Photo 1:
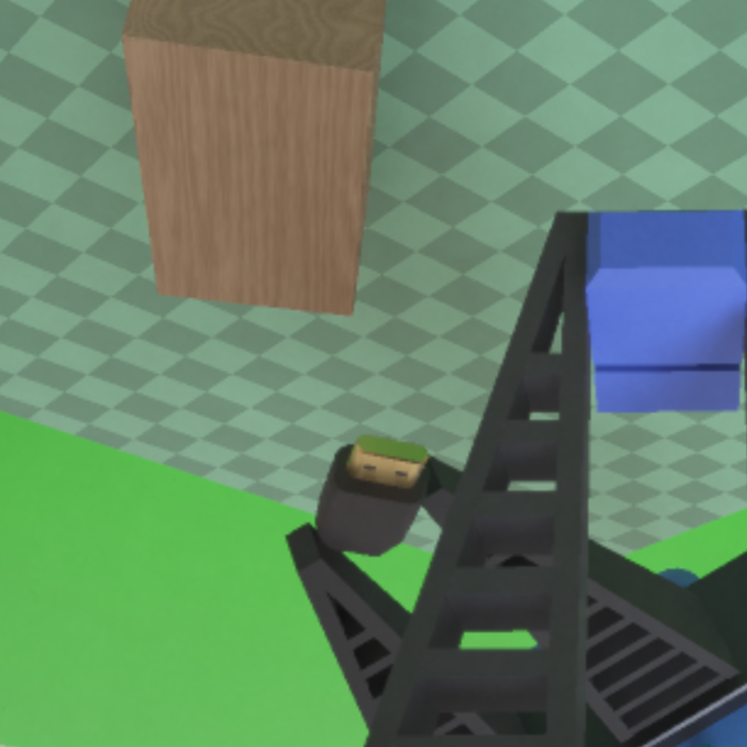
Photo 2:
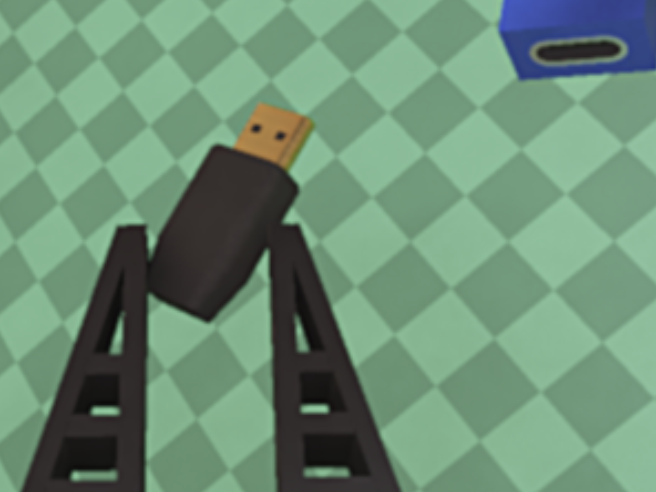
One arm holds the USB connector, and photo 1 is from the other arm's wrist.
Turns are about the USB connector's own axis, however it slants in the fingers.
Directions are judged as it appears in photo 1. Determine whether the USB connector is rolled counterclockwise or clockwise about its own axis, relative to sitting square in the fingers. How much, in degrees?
34° clockwise

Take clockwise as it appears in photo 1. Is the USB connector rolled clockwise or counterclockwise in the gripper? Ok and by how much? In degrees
34° clockwise

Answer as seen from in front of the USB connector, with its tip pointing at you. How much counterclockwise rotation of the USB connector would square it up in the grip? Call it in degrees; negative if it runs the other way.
34

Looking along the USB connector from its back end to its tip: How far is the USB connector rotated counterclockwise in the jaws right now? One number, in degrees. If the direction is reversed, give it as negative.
34
